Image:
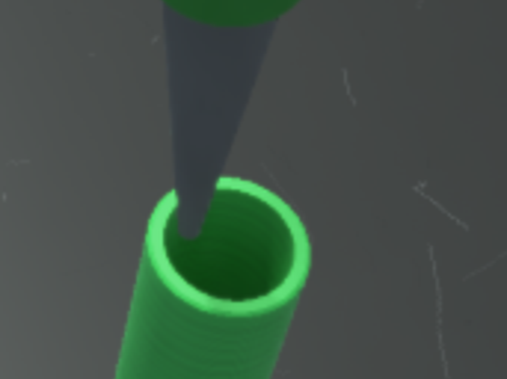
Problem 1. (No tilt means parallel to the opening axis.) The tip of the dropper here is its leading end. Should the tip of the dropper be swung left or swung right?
It should be swung left.
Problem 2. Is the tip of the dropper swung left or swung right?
It's swung right.
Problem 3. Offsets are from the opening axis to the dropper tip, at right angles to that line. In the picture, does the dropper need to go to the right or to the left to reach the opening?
It needs to go to the right.
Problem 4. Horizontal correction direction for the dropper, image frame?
right
